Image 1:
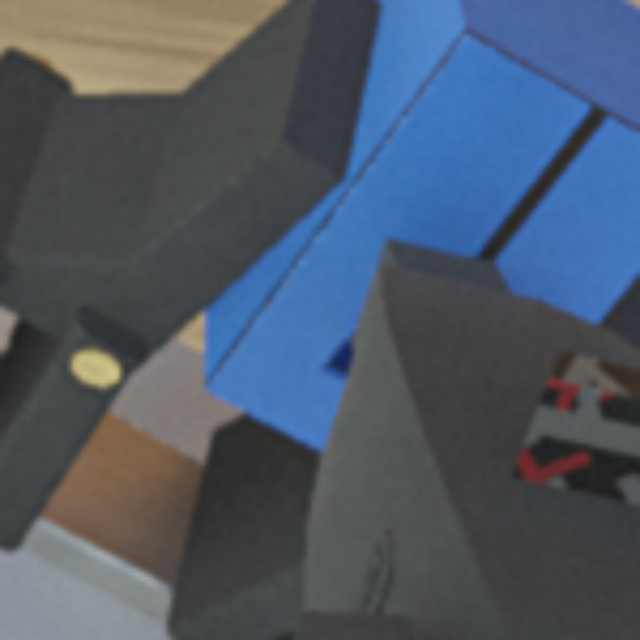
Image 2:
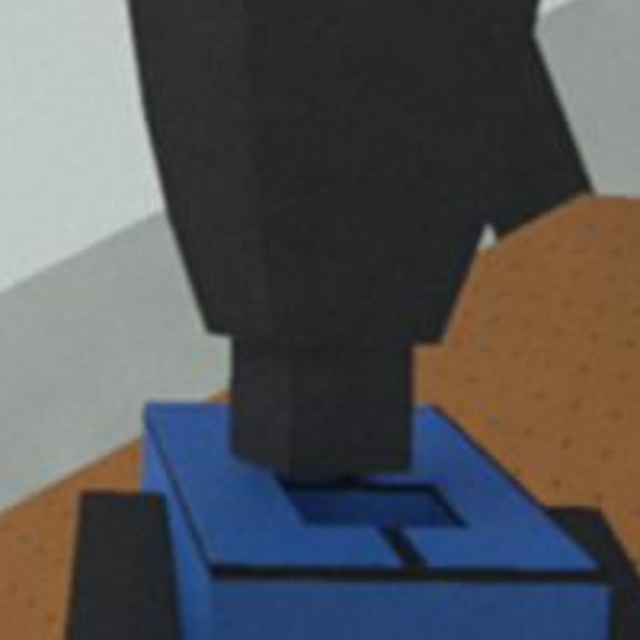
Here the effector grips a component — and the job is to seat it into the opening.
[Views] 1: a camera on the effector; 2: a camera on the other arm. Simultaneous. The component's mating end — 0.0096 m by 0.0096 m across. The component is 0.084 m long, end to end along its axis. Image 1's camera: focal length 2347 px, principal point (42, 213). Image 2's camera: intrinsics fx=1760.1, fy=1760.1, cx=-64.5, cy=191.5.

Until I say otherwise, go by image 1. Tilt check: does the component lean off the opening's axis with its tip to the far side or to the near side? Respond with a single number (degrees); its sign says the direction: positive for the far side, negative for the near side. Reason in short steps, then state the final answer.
If it were straight, the component would be seen about 31° from end-on
It's seen about 25° from end-on
Its tail end leans 31 - 25 = 6° to the near side, so its tip points to the far side
Final answer: 6
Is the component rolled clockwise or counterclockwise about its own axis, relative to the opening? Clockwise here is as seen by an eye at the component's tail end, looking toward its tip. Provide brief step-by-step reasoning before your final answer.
Across its tip, its midline runs from (370, 287) to (475, 312)
Matched to the opening, that would run from (376, 274) to (469, 325)
So it's rolled about 16° counterclockwise
Final answer: counterclockwise
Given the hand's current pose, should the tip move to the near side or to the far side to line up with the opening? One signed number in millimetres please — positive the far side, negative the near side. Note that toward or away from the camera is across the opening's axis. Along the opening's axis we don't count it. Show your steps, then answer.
Image 1: tip at (423, 300), opening at (418, 350)
Image 2: tip at (318, 465), opening at (372, 499)
Let g be the gap along the axis, d the offset away from image 1's camera, and s the offset to the right in image 1
s ≈ 1.0 mm
In image 1 it looks -4.1 mm out along the axis: 0.53 g + 0.85 d = -4.1
In image 2 it looks 2.1 mm out along the axis: 0.96 g - 0.17 d + 0.24 s = 2.1
Solving: g = 1.0 mm, d = -5.4 mm
Final answer: 5.4
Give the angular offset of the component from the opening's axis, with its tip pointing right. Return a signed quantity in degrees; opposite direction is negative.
-6
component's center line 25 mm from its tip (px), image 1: (478, 437)
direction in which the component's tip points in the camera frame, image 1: [-0.01, -0.36, 0.93]
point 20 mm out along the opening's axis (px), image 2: (385, 214)
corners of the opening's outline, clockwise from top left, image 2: (279, 474), (430, 476), (474, 526), (309, 524)
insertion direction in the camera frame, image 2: [-0.01, 0.99, 0.14]
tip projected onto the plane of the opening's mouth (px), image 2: (317, 478)
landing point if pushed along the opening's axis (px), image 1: (422, 294)
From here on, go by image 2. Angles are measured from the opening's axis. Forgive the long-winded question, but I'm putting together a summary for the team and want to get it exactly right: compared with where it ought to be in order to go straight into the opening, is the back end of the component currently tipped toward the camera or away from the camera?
Away
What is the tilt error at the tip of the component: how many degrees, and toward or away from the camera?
8° toward the camera
